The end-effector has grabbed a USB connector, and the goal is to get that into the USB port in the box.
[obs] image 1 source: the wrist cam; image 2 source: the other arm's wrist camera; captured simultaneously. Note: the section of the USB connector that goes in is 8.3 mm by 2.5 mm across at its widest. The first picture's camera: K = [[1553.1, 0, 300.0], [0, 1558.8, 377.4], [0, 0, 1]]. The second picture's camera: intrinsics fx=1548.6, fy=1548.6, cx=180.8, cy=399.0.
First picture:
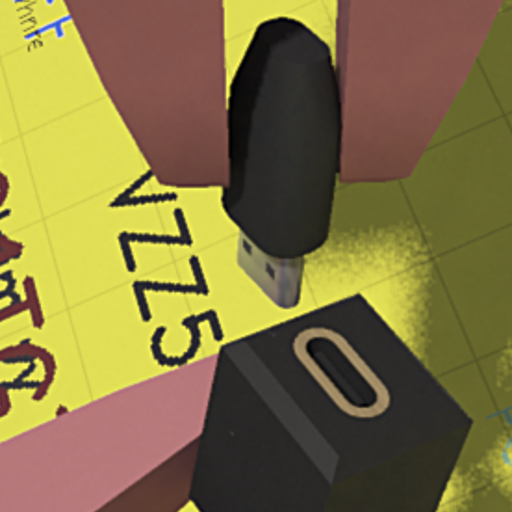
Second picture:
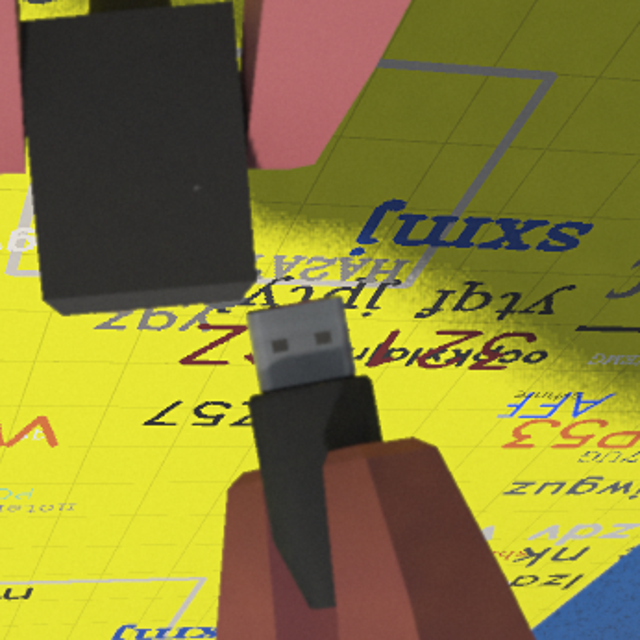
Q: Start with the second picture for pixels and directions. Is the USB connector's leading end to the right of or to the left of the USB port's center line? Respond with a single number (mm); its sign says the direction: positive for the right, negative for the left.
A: 11.4
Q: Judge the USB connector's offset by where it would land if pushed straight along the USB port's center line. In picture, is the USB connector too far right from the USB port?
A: Yes
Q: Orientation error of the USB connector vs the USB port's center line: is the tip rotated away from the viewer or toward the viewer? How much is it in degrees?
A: 2° away
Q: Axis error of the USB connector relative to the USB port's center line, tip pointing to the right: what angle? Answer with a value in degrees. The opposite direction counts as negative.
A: -5
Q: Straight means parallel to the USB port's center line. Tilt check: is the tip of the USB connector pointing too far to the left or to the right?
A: left
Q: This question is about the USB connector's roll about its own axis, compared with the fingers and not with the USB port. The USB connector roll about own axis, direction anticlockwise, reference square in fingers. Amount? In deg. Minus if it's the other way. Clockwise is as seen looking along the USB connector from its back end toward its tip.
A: 32
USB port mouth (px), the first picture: [341, 372]
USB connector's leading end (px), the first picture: [267, 282]
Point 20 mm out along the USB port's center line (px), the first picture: [392, 201]
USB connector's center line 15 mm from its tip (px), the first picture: [281, 147]
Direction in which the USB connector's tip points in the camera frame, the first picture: [-0.09, 0.70, 0.71]
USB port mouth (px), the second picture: [157, 307]
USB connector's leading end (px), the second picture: [293, 303]
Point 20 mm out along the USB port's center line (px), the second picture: [179, 542]
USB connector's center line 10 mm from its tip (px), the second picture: [314, 420]
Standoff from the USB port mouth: 0.7 mm
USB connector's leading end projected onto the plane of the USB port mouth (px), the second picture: [292, 295]
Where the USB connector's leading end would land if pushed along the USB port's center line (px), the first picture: [266, 287]
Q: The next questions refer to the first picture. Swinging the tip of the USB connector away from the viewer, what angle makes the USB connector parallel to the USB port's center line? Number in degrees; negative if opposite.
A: 2
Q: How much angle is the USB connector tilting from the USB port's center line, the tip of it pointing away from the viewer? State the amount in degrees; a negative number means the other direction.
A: -2
